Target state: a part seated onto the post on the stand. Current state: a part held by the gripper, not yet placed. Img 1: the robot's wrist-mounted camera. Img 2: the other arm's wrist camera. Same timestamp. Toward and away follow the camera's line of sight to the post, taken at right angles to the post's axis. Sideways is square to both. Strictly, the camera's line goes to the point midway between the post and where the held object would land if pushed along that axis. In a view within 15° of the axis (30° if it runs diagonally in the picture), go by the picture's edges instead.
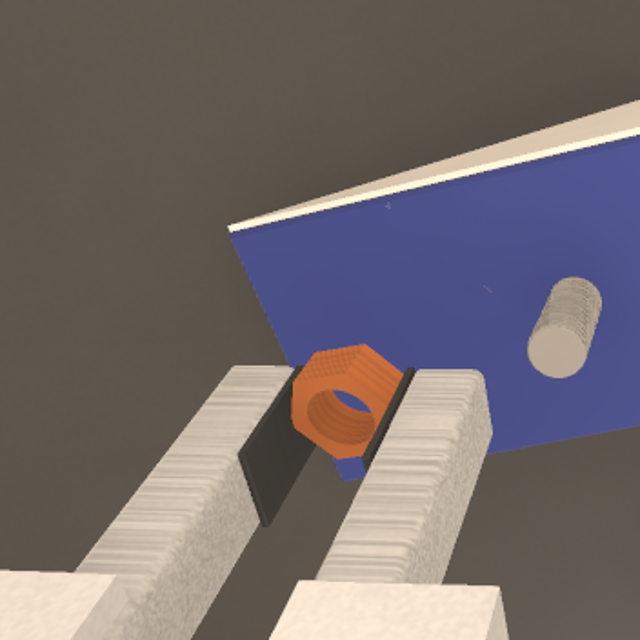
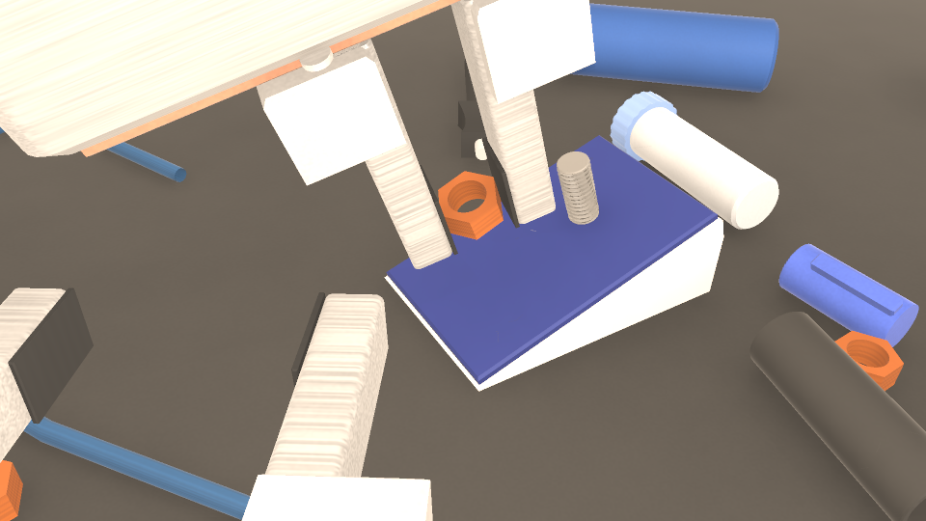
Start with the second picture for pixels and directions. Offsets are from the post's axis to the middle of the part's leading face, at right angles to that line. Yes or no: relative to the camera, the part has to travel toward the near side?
No
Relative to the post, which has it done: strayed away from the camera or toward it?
toward
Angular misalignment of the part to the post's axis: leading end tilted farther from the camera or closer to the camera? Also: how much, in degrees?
9° farther
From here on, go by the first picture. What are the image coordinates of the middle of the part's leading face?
[361, 386]
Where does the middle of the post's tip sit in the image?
[556, 352]
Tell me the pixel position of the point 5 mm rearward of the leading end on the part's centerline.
[346, 409]
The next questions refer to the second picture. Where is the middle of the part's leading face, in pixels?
[474, 214]
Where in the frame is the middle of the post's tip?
[572, 161]
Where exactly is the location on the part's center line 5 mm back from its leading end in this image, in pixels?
[469, 201]
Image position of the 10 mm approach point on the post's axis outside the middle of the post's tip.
[565, 128]
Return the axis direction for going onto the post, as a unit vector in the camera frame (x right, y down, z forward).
[0.25, 0.66, 0.71]
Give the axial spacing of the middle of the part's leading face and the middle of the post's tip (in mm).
1
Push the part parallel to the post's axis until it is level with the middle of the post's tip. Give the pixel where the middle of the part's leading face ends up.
[476, 218]
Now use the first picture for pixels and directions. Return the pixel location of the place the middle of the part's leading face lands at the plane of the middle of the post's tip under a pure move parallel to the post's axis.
[365, 381]
